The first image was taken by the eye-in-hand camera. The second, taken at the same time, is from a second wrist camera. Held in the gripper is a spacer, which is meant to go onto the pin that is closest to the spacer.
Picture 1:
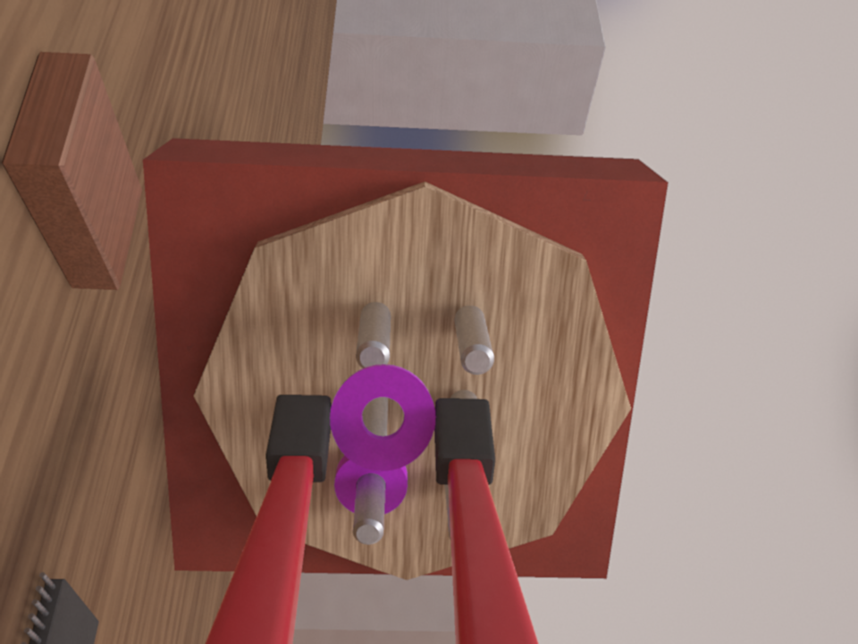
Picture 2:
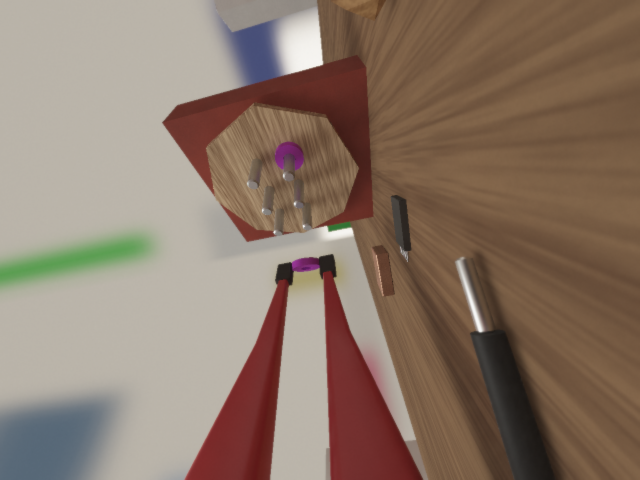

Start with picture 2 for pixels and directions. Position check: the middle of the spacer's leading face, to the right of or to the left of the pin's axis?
left

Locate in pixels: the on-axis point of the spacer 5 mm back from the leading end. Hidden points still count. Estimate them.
[306, 267]

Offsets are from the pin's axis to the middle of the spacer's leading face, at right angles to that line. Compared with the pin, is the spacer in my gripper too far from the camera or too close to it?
It's too far from the camera.

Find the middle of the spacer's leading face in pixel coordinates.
[305, 261]

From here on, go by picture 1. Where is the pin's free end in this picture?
[372, 358]

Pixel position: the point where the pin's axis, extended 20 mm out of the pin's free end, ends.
[369, 395]

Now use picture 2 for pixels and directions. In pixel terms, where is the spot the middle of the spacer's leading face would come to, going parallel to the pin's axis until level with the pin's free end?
[304, 230]

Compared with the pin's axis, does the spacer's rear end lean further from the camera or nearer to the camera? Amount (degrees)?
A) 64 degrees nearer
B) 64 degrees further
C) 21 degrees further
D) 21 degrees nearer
C

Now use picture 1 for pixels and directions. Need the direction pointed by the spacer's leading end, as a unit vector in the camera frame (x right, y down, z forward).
[-0.06, -0.02, 1.00]

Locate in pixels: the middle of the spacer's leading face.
[383, 415]

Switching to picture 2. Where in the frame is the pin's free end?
[307, 227]

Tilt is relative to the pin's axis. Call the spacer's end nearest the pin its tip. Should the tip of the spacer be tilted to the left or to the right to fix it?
The tip should be tilted to the right.

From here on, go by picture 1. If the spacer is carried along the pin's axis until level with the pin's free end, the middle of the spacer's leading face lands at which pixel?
[385, 351]

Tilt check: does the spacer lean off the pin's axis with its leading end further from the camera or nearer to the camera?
further

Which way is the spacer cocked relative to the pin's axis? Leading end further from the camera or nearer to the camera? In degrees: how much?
further, 21 degrees
